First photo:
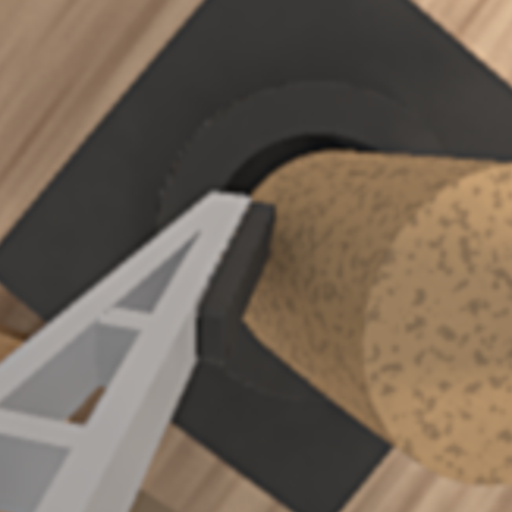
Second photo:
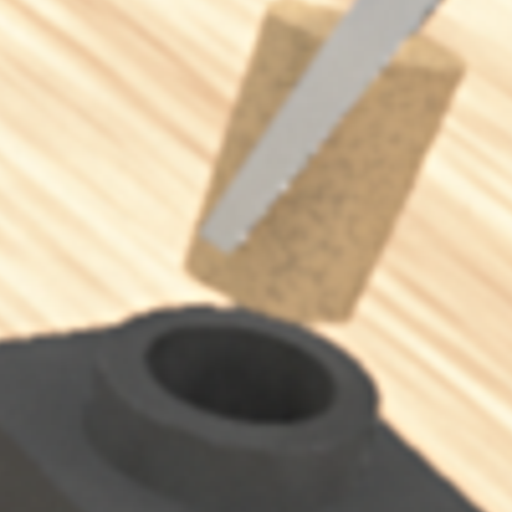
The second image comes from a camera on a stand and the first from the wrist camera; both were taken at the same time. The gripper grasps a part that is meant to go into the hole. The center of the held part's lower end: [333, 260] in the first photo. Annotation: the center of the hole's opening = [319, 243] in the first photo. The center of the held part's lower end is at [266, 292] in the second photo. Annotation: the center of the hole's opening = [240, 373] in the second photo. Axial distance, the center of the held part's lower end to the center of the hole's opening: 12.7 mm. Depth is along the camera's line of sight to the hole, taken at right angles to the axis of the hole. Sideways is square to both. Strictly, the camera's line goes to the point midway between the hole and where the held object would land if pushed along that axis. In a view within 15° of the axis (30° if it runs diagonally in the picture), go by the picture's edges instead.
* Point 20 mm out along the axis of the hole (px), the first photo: [344, 266]
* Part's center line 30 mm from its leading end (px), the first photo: [480, 316]
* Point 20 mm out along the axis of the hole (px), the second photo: [278, 242]
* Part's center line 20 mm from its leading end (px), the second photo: [322, 148]
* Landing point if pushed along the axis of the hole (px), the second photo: [242, 374]
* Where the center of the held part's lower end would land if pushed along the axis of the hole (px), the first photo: [319, 246]

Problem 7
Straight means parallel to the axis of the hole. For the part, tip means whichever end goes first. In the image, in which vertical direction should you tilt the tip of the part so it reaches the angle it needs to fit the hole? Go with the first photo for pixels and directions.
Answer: Down

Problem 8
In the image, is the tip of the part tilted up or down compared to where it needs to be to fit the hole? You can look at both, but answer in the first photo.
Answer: up

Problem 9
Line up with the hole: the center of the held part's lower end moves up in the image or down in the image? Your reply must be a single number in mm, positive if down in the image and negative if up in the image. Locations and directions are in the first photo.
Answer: -0.3

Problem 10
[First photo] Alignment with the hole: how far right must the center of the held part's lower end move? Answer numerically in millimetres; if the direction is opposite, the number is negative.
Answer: +0.1

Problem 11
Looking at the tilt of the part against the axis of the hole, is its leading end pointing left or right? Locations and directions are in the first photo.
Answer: Left

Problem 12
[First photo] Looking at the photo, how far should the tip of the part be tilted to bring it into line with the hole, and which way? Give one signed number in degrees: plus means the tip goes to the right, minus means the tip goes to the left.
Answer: 16°
